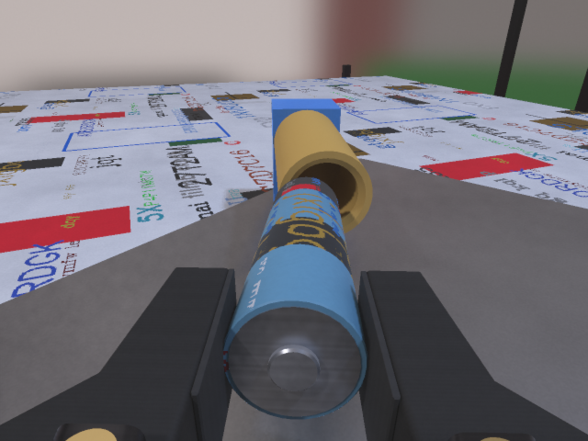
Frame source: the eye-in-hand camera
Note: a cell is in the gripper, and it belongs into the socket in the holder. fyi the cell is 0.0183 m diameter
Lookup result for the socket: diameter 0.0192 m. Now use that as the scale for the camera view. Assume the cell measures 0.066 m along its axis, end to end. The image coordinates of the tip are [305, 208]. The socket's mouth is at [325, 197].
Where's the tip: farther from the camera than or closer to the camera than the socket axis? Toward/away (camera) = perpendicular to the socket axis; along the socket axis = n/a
Farther
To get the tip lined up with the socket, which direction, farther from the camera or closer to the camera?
Closer
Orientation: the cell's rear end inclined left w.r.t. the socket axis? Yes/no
Yes
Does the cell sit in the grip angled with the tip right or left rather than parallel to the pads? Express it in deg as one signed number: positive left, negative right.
-2
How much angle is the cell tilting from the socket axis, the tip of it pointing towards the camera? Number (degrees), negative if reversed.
-9
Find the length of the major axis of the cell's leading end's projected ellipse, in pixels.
65 px
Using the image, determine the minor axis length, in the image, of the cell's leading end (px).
62 px
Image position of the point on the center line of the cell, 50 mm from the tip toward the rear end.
[298, 301]
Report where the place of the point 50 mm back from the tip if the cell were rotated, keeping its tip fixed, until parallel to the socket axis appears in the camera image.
[334, 332]
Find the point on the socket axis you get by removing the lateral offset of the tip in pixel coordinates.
[326, 199]
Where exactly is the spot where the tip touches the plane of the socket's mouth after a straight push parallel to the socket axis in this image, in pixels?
[305, 206]
